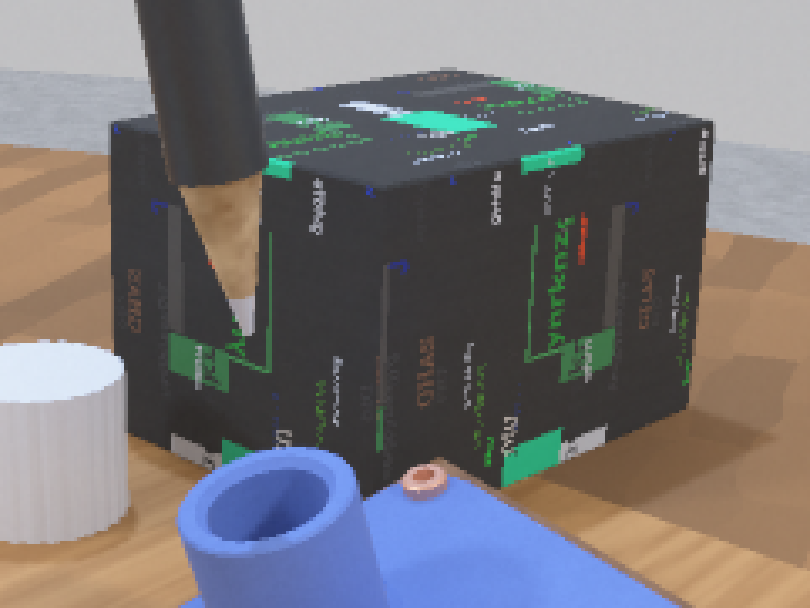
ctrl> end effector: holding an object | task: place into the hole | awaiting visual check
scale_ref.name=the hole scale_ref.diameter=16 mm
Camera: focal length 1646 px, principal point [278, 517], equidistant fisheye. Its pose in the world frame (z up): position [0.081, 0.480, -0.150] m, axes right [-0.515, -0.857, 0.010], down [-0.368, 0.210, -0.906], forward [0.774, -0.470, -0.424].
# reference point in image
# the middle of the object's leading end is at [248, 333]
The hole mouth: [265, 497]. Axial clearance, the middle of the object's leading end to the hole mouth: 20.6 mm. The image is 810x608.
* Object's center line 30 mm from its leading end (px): [205, 95]
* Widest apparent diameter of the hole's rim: 127 px
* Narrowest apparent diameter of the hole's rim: 67 px
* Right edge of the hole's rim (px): [326, 479]
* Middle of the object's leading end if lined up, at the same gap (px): [222, 357]
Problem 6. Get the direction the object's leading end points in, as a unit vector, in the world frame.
[-0.03, -0.17, -0.98]
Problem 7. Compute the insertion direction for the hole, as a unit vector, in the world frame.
[0.00, -0.29, -0.96]
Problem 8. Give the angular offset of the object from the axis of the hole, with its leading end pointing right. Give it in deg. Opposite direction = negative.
-6
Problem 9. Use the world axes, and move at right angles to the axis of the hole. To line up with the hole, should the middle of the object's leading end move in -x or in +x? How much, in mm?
-x, 2 mm
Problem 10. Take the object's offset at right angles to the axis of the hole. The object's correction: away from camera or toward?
Toward the camera.
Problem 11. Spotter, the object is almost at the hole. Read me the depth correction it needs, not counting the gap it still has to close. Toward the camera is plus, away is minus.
+4 mm
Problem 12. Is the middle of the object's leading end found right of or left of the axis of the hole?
Right
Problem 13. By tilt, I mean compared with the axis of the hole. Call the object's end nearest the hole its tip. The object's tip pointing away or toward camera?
toward
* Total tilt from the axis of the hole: 7 deg
